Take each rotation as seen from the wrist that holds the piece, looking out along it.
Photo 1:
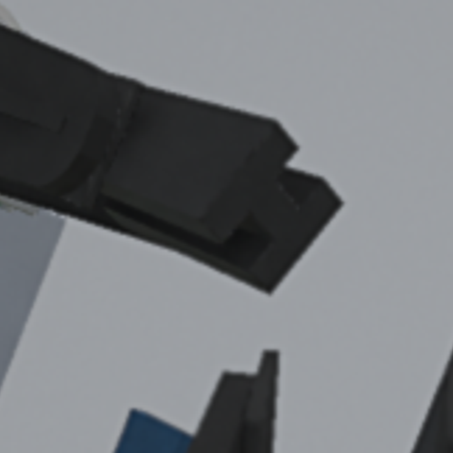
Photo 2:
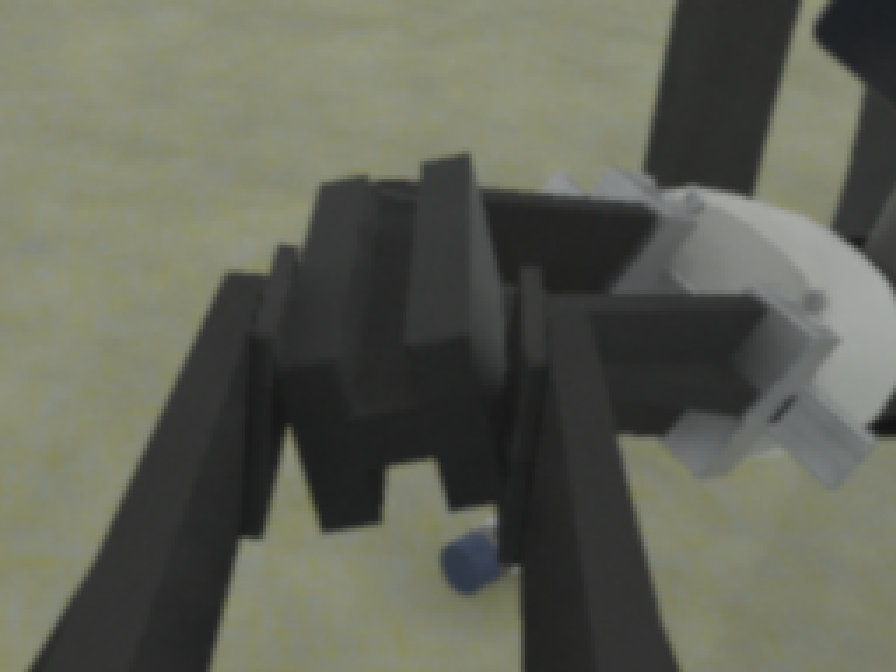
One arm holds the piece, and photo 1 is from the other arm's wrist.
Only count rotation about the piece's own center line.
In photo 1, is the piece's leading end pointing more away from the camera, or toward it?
Toward
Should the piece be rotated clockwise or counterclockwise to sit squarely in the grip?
Clockwise
